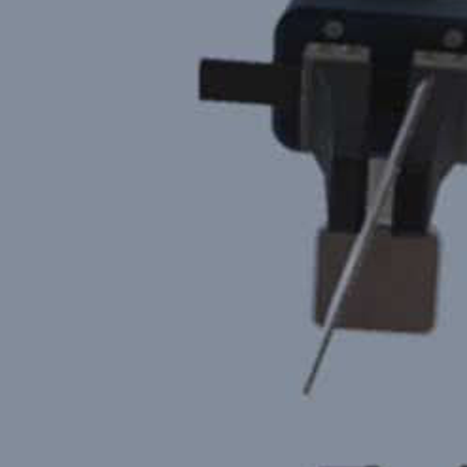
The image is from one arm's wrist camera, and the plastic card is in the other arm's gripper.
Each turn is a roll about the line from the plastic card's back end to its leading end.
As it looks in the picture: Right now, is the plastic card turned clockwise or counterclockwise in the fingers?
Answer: Clockwise
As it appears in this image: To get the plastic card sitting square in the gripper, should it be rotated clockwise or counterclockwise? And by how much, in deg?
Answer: Counterclockwise, 17.8 deg
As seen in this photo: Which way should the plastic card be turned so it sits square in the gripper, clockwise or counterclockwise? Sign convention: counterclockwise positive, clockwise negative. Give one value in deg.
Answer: 17.8
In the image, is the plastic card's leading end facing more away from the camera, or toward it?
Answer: Toward
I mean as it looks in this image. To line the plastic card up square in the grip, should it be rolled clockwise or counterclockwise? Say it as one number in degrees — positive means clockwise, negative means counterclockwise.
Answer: -17.8
